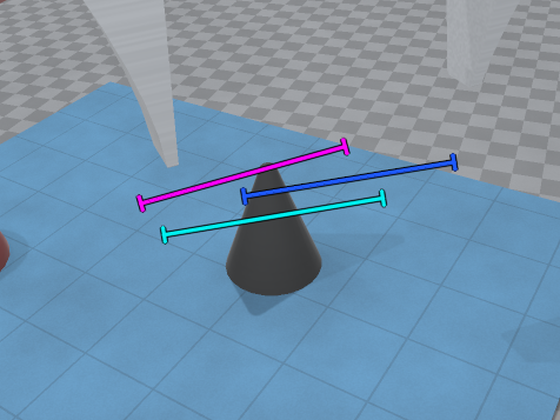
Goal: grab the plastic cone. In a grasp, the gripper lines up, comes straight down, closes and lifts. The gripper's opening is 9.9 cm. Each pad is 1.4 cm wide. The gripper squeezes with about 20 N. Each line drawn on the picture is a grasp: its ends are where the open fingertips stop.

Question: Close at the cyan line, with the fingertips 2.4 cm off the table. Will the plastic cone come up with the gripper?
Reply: Yes
